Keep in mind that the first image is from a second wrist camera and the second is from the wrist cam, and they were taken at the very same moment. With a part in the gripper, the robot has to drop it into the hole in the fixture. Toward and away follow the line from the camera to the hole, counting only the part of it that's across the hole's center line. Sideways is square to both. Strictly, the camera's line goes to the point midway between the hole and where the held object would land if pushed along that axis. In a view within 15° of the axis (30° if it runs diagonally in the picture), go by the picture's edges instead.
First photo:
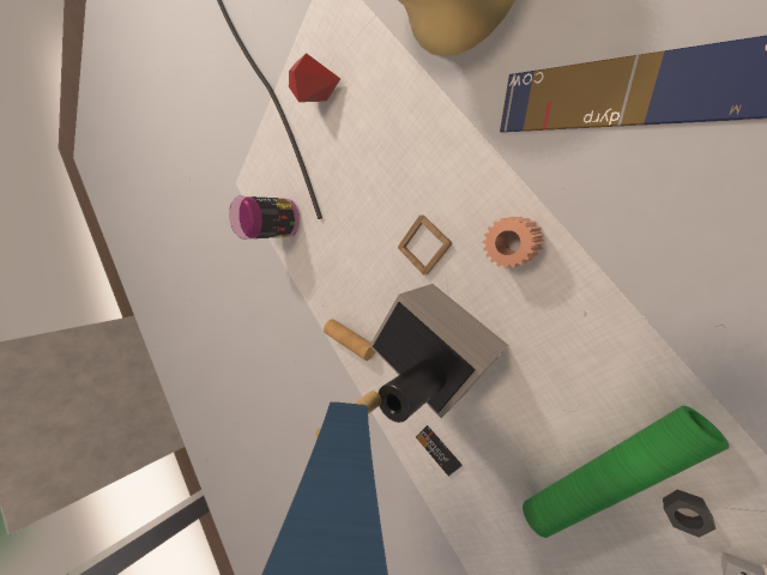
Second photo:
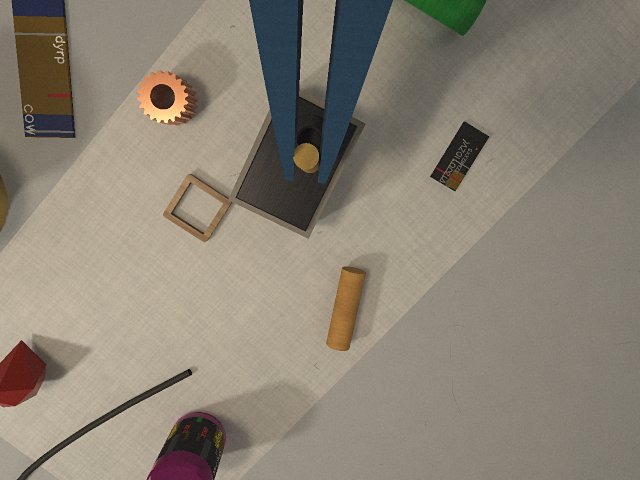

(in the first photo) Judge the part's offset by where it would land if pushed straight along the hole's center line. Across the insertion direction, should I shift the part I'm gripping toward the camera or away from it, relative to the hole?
I should shift it toward the camera.
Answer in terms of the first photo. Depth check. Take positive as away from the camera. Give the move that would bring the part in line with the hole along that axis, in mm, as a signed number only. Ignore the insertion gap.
-6.1
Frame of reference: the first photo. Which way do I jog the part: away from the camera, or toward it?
toward
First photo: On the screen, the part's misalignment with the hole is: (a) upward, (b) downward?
(a) upward
